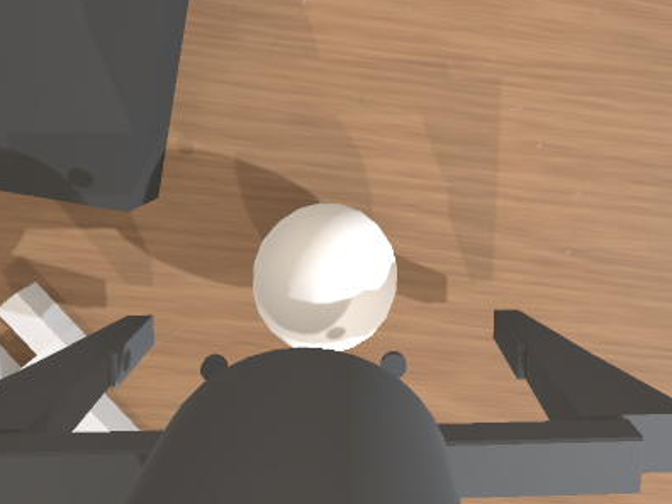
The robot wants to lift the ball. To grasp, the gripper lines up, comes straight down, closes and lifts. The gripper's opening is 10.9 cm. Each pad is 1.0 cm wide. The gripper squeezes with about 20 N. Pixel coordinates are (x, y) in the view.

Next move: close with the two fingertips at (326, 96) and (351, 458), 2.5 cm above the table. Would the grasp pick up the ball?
Yes
